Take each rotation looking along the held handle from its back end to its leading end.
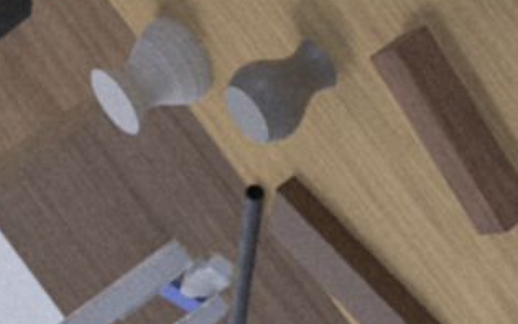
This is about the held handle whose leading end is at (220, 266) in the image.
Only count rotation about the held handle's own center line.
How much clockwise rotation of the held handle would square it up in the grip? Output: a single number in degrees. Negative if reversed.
-20.1
